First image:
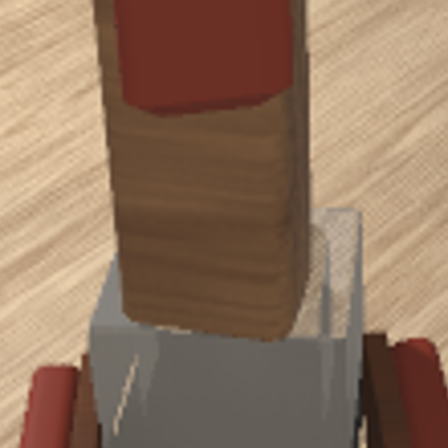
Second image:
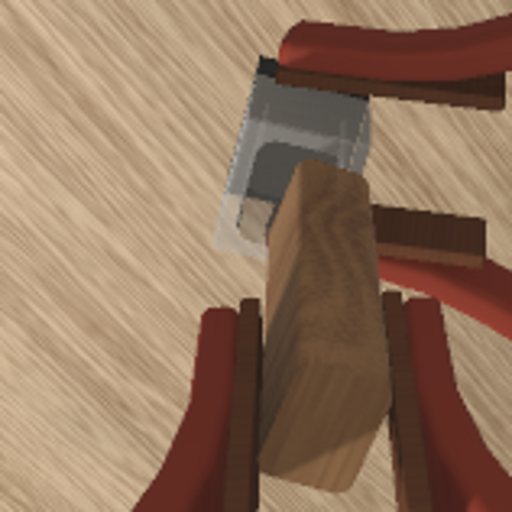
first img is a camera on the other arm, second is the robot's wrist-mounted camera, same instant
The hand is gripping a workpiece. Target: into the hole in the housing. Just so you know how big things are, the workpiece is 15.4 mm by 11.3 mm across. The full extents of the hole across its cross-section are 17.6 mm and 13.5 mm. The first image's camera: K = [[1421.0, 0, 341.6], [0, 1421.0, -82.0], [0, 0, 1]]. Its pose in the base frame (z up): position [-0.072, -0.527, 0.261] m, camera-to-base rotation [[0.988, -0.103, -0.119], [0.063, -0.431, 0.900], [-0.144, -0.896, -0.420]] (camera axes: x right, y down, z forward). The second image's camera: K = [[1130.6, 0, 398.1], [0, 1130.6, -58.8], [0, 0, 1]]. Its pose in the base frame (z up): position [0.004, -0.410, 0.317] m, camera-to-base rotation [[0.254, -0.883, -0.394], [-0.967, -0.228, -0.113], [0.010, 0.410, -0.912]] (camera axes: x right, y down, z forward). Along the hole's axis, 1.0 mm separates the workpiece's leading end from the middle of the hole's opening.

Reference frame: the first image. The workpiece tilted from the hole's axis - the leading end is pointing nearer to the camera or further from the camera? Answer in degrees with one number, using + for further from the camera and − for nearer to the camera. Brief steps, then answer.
Leading end at (219, 287)
10 mm back along its center line: (214, 199)
If it were straight, that would be at (211, 195)
The difference has a component of 3.2 px nearer to the camera
At about 6.89 px/mm, that's 3.2 / 6.89 = 0.5 mm
Its rear end leans asin(0.5 / 10) = 3° that way, so its leading end points further from the camera
=> 3

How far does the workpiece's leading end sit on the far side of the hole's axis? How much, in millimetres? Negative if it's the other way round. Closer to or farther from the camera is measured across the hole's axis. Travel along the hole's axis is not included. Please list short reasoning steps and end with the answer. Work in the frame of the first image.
The first image: leading end at (219, 287), hole at (231, 264)
The second image: leading end at (318, 210), hole at (290, 198)
Let g be the gap along the axis, d the offset away from the first image's camera, and s the offset to the right in the first image
s ≈ -1.2 mm
In the first image it looks -1.9 mm out along the axis: 0.78 g + 0.62 d = -1.9
In the second image it looks 4.4 mm across the axis (right is positive): -1.0 d - 0.06 s = 4.4
Solving: g = 1.0 mm, d = -4.3 mm
=> -4.3

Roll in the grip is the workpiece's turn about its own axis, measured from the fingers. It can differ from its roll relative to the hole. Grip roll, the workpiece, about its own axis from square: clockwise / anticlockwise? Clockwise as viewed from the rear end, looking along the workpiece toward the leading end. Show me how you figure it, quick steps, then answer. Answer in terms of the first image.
Across its leading end, its midline runs from (137, 276) to (303, 299)
Square in the fingers, that would run from (132, 299) to (303, 275)
So it's rolled about 23° clockwise
=> clockwise

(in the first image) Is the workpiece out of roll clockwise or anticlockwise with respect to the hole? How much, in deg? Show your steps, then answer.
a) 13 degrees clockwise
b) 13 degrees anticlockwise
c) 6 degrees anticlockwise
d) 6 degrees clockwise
Across its leading end, its midline runs from (137, 276) to (303, 299)
Matched to the hole, that would run from (134, 282) to (304, 292)
So it's rolled about 6° clockwise
=> d

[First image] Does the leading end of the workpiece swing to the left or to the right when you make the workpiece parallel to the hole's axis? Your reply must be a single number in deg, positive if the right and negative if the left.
1

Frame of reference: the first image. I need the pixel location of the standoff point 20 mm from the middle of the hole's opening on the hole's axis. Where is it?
(217, 79)

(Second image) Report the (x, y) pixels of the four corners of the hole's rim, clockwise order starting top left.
(260, 137), (349, 158), (319, 257), (232, 237)

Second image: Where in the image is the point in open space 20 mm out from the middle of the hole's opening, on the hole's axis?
(281, 276)

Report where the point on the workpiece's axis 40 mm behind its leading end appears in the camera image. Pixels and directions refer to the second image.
(323, 387)

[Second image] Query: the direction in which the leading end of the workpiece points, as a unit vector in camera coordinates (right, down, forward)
[-0.08, -0.29, 0.95]

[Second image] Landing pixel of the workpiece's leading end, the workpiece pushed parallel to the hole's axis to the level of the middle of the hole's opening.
(319, 206)

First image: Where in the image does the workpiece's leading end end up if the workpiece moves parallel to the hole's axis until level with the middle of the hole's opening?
(219, 296)

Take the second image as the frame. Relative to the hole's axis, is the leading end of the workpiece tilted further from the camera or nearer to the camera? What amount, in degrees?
further, 1 degree

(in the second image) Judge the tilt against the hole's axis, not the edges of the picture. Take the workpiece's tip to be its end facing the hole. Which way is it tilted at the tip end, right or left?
left

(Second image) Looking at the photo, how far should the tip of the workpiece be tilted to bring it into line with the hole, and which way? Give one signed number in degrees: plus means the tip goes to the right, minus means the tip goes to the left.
3°
